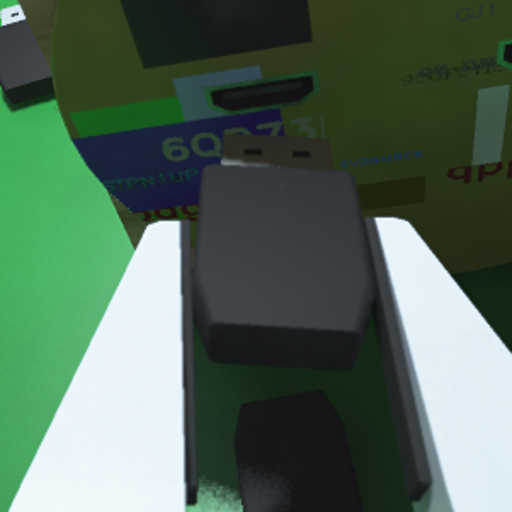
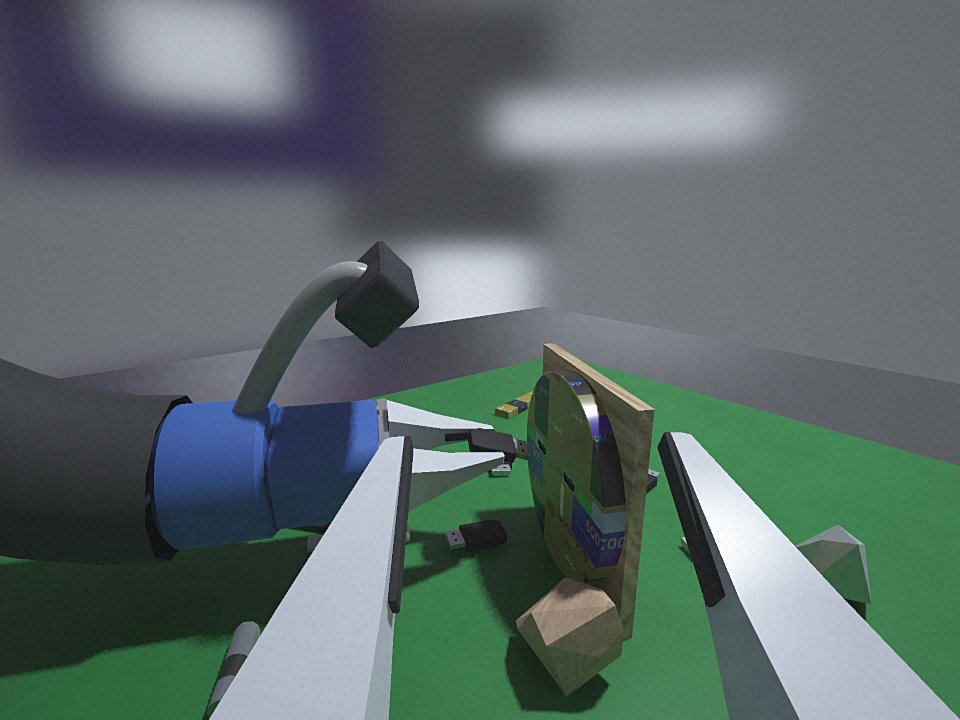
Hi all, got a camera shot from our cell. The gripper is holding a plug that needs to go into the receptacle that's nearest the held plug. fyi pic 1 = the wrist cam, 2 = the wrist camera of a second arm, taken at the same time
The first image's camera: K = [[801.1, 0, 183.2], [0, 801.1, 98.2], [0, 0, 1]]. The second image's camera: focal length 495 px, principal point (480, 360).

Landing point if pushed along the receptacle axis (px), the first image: (268, 99)
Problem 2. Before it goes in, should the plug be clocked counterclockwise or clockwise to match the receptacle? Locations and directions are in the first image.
counterclockwise
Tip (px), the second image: (527, 451)
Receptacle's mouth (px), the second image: (542, 447)
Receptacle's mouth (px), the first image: (262, 94)
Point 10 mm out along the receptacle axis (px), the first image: (269, 149)
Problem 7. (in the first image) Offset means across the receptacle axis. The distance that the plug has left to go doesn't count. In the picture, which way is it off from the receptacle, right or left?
right
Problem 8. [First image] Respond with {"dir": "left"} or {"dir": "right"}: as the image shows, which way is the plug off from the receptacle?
{"dir": "right"}
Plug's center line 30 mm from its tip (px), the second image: (477, 441)
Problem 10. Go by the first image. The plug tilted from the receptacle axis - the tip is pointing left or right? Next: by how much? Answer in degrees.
Right, 3 degrees
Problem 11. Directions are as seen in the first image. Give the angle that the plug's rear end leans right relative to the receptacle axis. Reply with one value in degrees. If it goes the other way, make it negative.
-3
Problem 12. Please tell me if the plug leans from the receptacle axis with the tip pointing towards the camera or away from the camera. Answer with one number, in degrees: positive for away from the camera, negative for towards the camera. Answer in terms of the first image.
17
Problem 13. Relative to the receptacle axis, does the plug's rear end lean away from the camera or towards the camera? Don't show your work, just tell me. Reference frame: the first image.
Towards
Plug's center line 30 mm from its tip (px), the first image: (281, 314)
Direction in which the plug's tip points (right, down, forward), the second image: [0.94, 0.23, 0.24]
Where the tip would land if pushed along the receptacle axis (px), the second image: (542, 450)
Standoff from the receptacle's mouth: 9.1 mm
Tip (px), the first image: (275, 148)
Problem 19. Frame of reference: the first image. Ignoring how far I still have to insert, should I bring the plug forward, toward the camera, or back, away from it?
I should bring it forward.
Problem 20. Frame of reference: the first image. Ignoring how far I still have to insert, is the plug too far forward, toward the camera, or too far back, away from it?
It's too far back.
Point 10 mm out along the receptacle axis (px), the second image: (525, 449)
